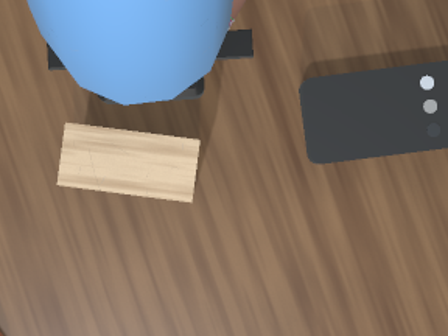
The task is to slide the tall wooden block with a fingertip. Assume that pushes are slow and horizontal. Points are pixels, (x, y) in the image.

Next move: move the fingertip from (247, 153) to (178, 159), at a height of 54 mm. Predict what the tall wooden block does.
It slides along with almost no turn.
